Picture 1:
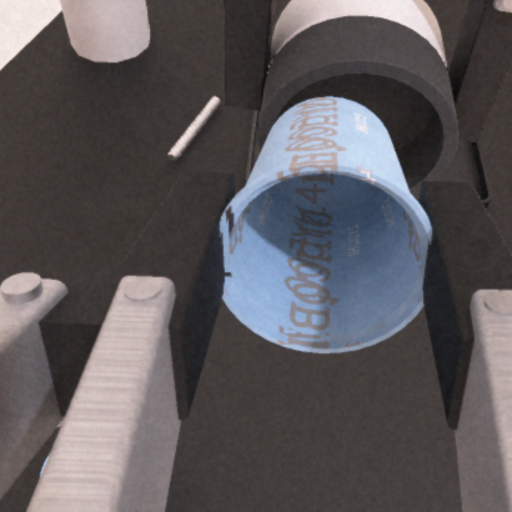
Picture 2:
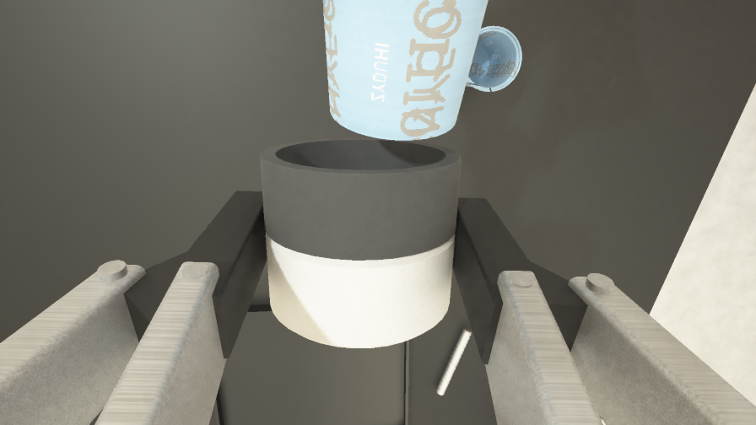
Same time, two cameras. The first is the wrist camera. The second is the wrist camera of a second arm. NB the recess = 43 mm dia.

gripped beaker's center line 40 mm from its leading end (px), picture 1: [325, 253]
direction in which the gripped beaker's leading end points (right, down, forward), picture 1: [0.01, -0.47, 0.88]
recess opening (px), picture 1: [357, 144]
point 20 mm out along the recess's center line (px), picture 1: [358, 203]
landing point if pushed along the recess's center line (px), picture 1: [330, 129]
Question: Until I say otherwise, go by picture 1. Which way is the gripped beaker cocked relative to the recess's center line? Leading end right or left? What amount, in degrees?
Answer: left, 1°
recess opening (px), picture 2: [361, 151]
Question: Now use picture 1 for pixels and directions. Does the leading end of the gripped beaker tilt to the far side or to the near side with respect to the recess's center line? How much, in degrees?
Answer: far side, 19°
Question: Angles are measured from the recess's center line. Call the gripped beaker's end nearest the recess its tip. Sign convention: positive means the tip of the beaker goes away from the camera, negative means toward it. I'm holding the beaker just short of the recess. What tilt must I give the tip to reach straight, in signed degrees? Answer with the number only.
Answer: -19
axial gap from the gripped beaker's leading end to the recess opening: 10.5 mm
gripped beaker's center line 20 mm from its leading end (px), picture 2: [401, 21]
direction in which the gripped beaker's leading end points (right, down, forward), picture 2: [-0.06, 0.80, 0.60]
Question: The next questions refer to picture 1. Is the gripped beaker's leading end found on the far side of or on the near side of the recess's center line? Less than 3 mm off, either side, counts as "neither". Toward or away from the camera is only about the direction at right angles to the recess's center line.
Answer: near side
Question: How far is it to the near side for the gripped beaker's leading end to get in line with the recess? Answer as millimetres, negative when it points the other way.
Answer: -4.9
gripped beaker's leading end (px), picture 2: [393, 111]
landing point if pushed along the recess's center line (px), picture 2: [391, 154]
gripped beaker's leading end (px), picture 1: [329, 158]
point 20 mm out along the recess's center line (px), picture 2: [361, 69]
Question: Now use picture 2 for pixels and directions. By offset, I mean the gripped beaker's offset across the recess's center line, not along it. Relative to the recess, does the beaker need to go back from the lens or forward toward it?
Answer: Back from the lens, 3.5 mm.
